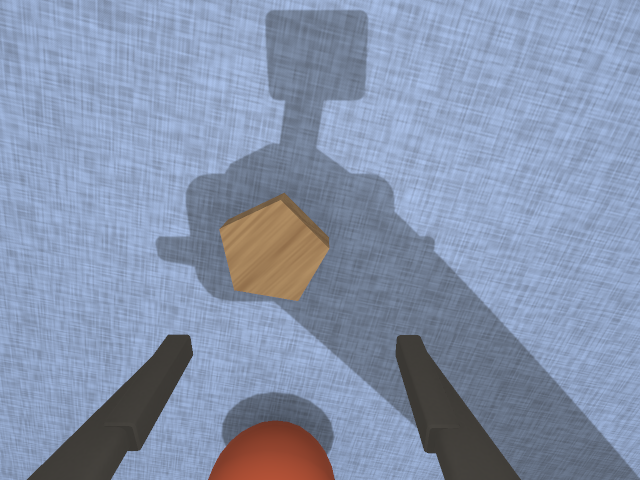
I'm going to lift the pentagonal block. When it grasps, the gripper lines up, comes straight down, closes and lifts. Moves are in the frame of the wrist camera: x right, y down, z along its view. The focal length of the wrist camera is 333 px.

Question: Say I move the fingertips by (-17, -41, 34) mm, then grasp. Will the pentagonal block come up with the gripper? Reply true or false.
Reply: true
